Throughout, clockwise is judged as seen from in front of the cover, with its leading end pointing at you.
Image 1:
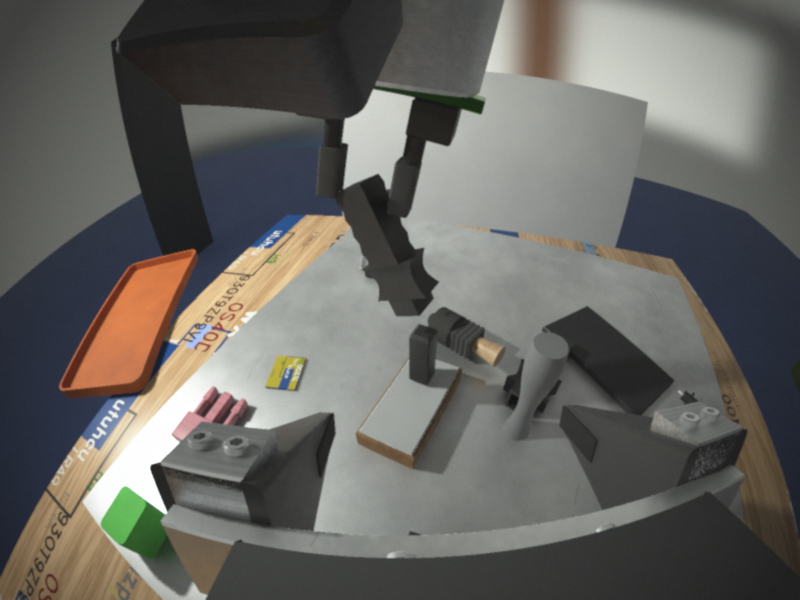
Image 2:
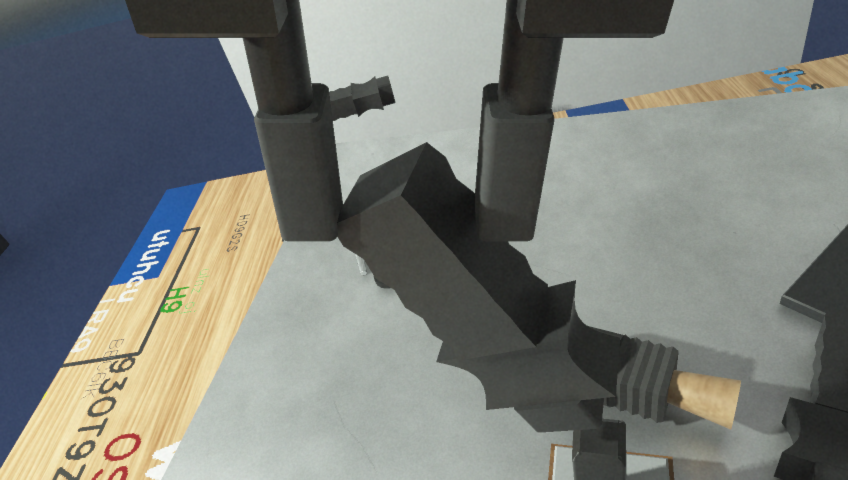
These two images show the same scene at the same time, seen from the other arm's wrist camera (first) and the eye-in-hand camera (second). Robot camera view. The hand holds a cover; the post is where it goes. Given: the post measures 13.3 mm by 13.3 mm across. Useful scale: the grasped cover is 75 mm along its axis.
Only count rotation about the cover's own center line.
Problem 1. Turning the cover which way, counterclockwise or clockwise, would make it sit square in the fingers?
clockwise
